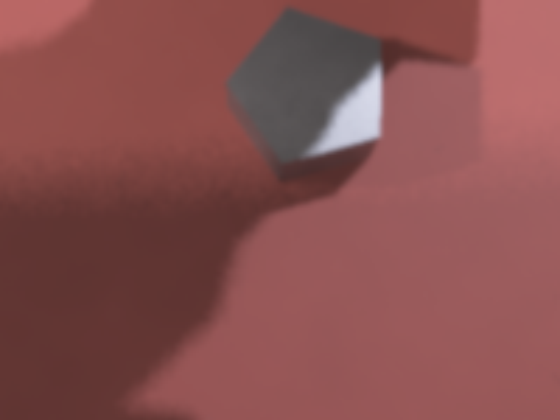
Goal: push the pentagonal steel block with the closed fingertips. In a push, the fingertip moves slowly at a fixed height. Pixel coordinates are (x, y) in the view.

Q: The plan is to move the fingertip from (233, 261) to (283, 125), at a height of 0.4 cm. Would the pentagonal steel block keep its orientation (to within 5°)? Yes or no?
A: Yes
